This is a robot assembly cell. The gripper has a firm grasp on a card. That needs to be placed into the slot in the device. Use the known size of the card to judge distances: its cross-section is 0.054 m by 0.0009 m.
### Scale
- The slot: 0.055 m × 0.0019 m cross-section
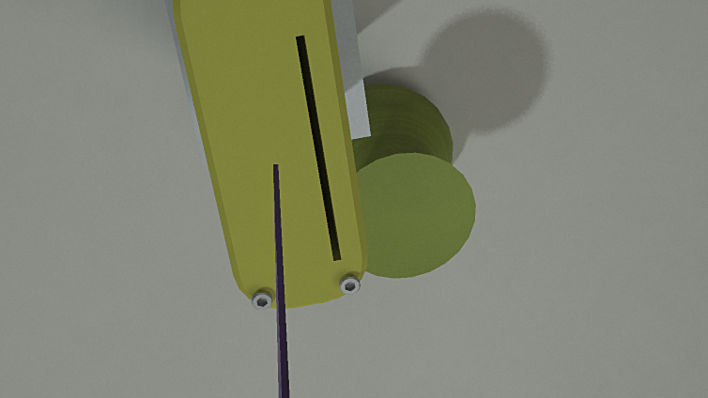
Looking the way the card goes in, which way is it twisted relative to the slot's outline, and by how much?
Clockwise, 9°
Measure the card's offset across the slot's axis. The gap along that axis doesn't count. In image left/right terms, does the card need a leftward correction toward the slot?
No
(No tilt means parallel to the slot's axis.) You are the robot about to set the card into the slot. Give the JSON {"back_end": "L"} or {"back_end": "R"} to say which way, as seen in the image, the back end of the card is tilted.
{"back_end": "L"}
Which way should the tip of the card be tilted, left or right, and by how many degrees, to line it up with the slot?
Left, 2 degrees
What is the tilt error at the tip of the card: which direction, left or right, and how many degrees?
Right, 2°
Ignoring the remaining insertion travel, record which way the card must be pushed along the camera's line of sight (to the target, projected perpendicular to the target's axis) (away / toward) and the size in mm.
Toward, 8.4 mm
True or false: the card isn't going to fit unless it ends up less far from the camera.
True
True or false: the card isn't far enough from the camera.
False
